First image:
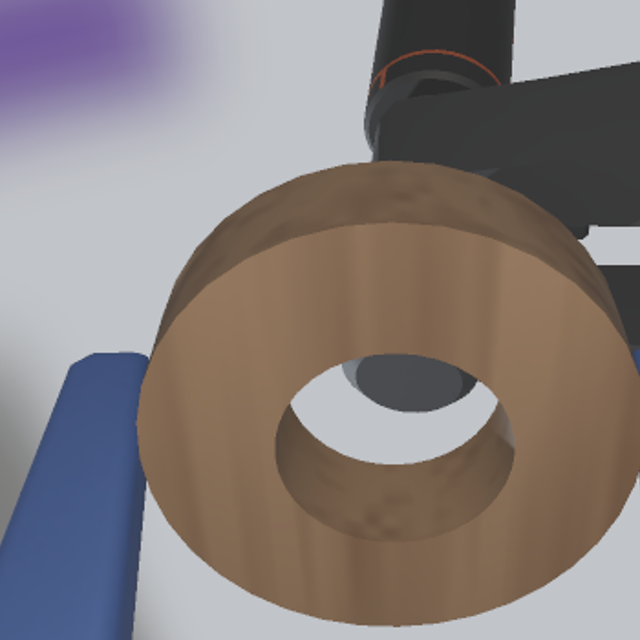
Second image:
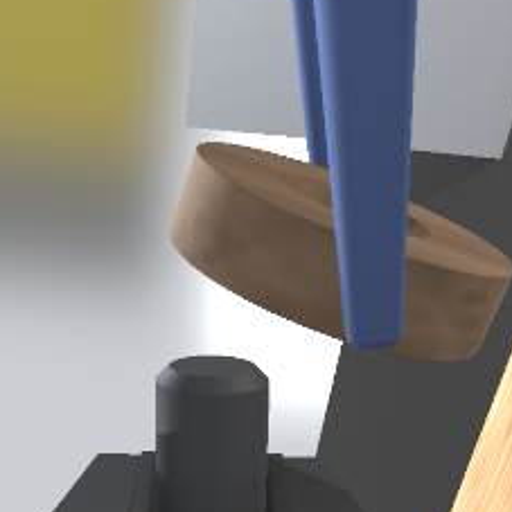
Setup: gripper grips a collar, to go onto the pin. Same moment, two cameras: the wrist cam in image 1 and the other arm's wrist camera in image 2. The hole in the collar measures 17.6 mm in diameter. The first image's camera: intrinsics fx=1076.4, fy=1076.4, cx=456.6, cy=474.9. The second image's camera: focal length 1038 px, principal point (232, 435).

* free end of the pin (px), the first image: (408, 381)
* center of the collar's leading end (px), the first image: (394, 379)
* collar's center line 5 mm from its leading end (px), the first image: (395, 416)
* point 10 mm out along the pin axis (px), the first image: (399, 469)
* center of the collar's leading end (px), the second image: (324, 286)
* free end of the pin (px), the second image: (213, 365)
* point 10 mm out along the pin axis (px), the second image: (214, 279)
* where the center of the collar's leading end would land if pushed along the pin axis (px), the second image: (320, 367)
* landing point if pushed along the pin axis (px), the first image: (404, 292)
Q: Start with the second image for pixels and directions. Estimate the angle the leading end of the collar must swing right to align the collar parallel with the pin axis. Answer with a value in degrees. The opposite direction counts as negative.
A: 18
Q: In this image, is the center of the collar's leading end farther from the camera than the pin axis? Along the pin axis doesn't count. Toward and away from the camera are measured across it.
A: yes
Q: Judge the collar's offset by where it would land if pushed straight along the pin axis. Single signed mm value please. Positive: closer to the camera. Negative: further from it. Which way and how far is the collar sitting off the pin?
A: -1
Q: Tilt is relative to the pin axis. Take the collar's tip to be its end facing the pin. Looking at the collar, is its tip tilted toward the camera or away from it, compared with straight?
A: away
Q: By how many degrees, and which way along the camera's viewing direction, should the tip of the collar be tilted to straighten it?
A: 5° toward the camera
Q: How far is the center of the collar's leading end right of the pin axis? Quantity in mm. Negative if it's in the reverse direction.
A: 12
